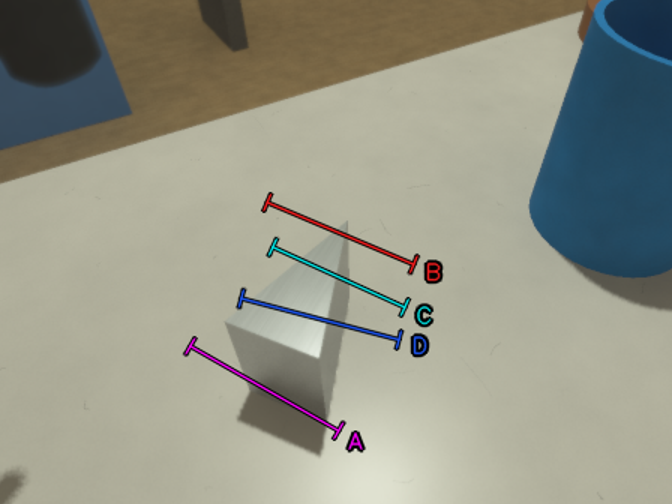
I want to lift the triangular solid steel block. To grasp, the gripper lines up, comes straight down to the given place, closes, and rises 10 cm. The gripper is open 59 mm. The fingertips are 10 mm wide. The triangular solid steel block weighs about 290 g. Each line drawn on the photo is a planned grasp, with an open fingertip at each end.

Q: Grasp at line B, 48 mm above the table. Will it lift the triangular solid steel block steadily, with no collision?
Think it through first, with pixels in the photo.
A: Open fingertips: (267, 202) and (413, 264)
Way in: clear.
Between the pads: nothing. They close 3 mm short of it.
Answer: No.
